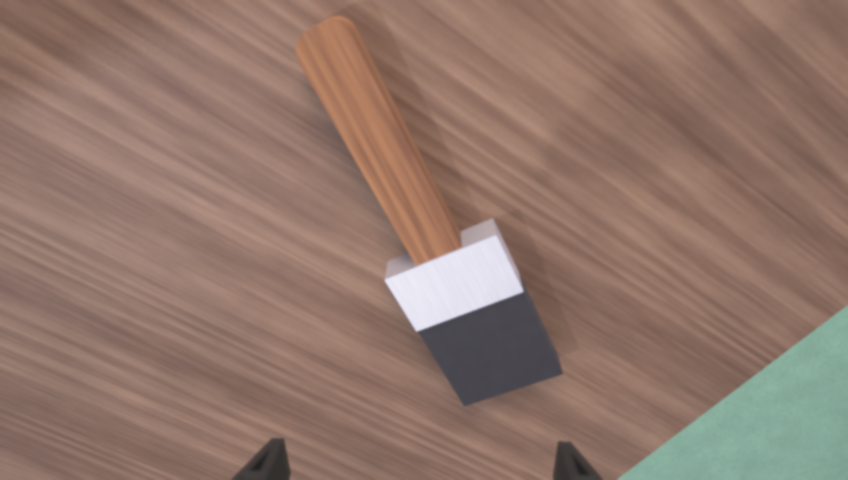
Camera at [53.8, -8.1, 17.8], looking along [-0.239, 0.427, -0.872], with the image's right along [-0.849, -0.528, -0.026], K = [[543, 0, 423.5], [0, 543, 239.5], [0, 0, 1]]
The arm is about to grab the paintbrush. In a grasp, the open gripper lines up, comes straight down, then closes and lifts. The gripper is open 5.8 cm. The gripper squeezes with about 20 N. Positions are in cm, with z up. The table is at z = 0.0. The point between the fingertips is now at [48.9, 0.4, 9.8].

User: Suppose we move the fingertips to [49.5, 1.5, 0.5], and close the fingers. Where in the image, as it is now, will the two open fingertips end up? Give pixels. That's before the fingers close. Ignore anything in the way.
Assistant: [322, 258] and [478, 258]

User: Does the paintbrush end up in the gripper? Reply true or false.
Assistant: false
